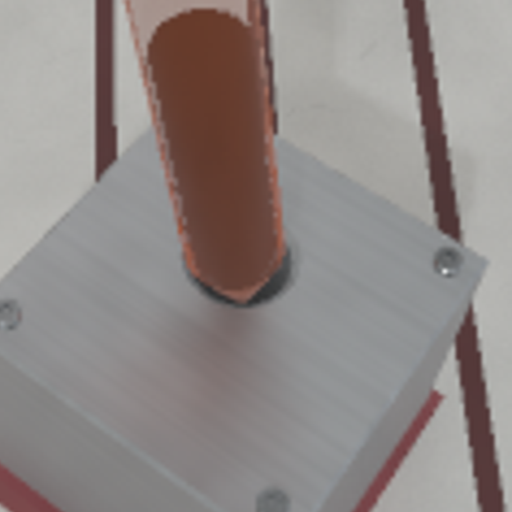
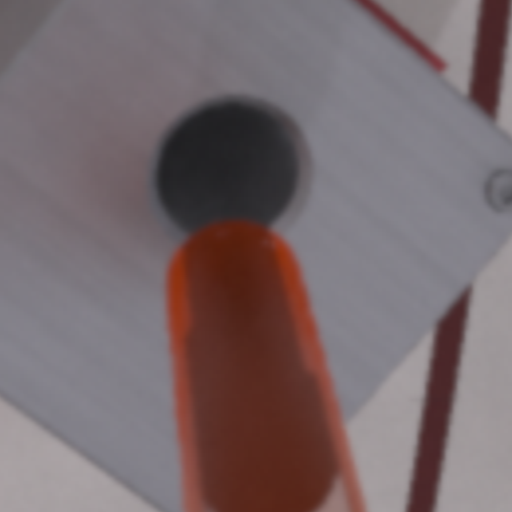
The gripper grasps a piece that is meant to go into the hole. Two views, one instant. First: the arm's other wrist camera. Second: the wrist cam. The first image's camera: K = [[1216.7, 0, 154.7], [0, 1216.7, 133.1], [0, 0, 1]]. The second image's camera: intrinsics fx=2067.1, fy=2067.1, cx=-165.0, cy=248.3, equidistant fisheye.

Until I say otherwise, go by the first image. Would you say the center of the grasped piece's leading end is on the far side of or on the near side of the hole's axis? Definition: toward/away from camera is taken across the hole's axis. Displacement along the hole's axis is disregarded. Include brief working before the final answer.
The first image: leading end at [241, 291], hole at [240, 255]
The second image: leading end at [226, 245], hole at [230, 177]
Let g be the gap along the axis, d the offset away from the first image's camera, and s the offset to the right in the first image
s ≈ 0.9 mm
In the first image it looks -5.7 mm out along the axis: 0.53 g + 0.85 d = -5.7
In the second image it looks 6.2 mm out along the axis: 0.37 g - 0.62 d + 0.69 s = 6.2
Solving: g = 1.9 mm, d = -7.9 mm
Answer: near side
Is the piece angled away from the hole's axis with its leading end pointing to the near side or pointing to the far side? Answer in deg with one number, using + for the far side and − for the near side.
2
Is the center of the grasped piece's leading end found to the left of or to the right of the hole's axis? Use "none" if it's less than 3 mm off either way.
none
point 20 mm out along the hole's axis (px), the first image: [249, 188]
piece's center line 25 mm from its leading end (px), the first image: [227, 208]
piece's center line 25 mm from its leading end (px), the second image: [240, 322]
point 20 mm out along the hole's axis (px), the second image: [270, 232]
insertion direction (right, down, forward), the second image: [-0.04, -0.33, 0.94]
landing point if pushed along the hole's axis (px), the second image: [222, 240]
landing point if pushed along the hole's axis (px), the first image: [240, 296]
